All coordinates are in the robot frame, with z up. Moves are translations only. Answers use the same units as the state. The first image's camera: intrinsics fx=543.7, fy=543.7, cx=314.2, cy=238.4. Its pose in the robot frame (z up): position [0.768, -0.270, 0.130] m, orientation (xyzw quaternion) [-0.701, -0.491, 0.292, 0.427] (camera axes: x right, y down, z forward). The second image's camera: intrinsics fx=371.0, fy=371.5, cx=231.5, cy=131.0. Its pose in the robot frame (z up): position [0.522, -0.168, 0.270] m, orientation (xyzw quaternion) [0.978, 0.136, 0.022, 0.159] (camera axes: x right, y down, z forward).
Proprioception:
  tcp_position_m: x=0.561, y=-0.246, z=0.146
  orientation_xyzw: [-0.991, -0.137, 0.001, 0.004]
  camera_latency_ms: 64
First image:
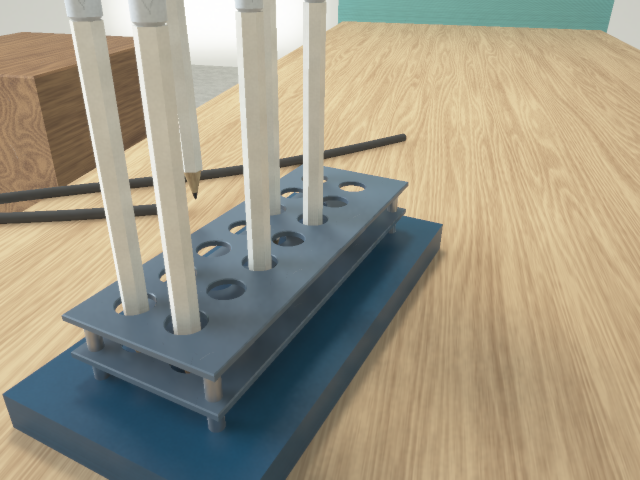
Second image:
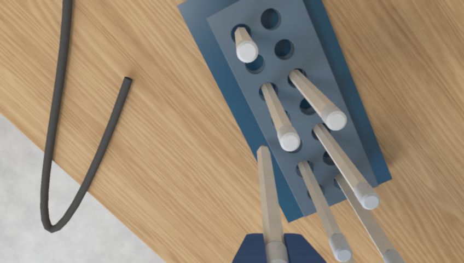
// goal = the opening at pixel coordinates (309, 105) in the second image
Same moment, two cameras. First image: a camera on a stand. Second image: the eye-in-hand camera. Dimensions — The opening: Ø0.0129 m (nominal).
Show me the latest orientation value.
[-0.991, -0.137, 0.001, 0.004]
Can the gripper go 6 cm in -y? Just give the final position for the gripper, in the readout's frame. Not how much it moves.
x=0.561, y=-0.306, z=0.146
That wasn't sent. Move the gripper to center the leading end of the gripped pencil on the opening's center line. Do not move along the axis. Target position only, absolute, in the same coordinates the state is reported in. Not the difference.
x=0.585, y=-0.215, z=0.146
